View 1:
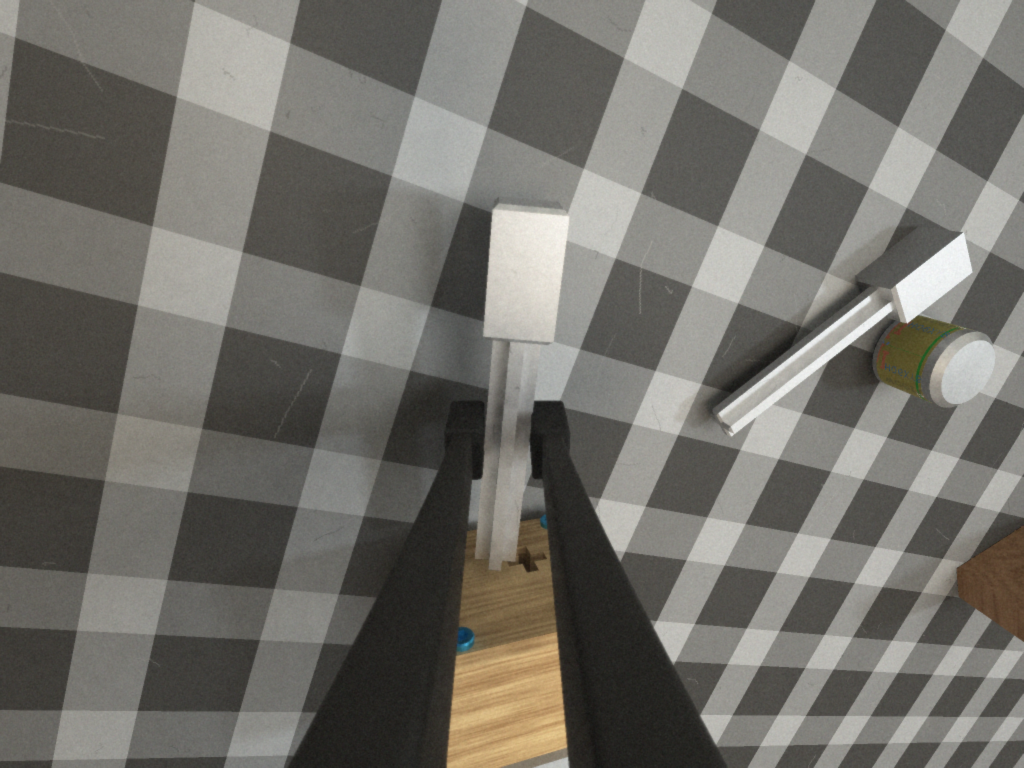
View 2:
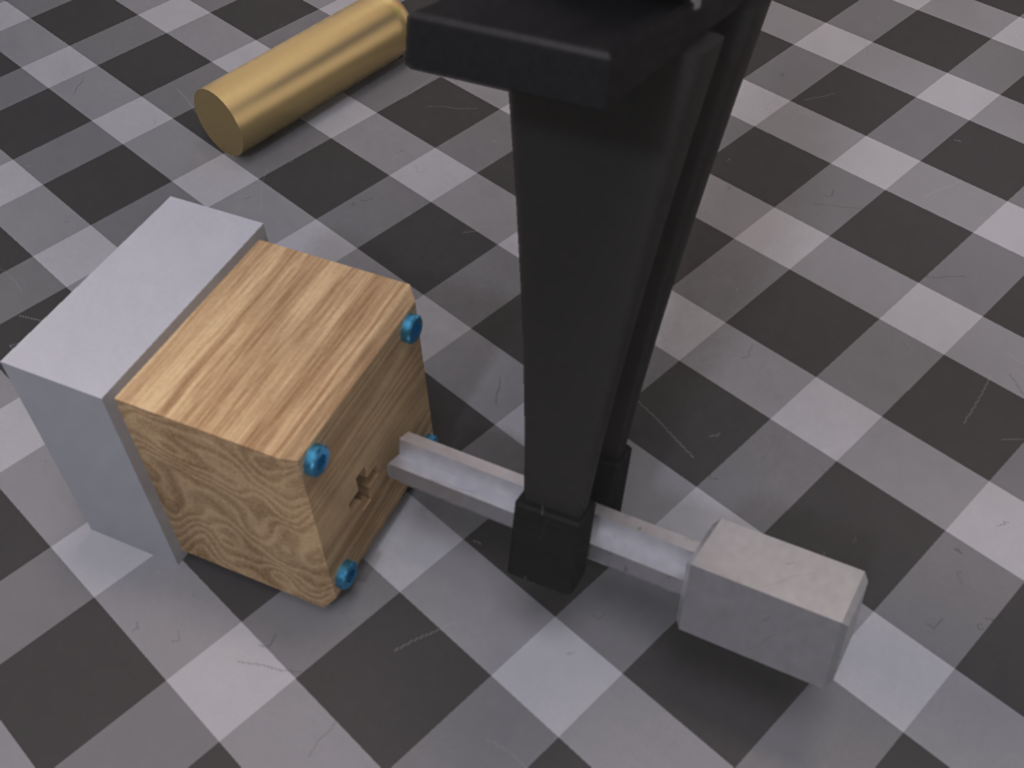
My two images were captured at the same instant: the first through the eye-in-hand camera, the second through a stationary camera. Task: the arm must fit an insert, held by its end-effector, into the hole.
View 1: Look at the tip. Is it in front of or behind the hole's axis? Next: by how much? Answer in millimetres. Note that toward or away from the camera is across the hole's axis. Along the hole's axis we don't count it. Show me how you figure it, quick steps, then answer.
View 1: tip at [494, 558], hole at [526, 558]
View 2: tip at [400, 456], hole at [363, 489]
Let g be the gap along the axis, d the offset away from view 1's camera, and s the offset to the right in view 1
s ≈ -8.1 mm
In view 1 it looks 0.0 mm out along the axis: 0.79 g + 0.62 d + 0.02 s = 0.0
In view 2 it looks -8.3 mm across the axis (down is positive): 0.75 d + 0.67 s = -8.3
Solving: g = 3.2 mm, d = -3.8 mm
Final answer: in front, 3.8 mm

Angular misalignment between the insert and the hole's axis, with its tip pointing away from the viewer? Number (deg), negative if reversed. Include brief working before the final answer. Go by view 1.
If it were straight, the insert would be seen about 52° from end-on
It's seen about 50° from end-on
Its back end leans 52 - 50 = 2° toward the viewer, so its tip points away from the viewer
Final answer: 2

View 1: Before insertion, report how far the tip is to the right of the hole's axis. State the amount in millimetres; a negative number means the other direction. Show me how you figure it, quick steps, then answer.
Tip at [494, 558], hole at [526, 558]
Gap along the axis ≈ 3.3 mm
Pushed straight in, it lands at [495, 568]
Its miss has a component of 31.4 px to the left
Scale that way ≈ 3.88 px/mm
Offset = 31.4 / 3.88 = 8.1 mm
Final answer: -8.1

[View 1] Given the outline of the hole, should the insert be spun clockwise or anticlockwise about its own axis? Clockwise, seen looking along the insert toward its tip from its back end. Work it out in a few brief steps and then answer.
Across its tip, its midline runs from [477, 556] to [512, 559]
Matched to the hole, that would run from [477, 560] to [511, 555]
So it's rolled about 17° clockwise
Final answer: anticlockwise

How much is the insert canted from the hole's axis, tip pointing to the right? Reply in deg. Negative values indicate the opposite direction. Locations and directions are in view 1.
-5

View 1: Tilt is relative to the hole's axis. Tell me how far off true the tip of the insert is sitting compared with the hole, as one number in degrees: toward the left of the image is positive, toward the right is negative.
5°
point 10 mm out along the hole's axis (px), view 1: [526, 526]
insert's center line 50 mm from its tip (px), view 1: [513, 376]
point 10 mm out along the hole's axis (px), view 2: [410, 506]
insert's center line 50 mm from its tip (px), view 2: [640, 549]
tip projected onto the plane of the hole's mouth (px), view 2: [386, 450]
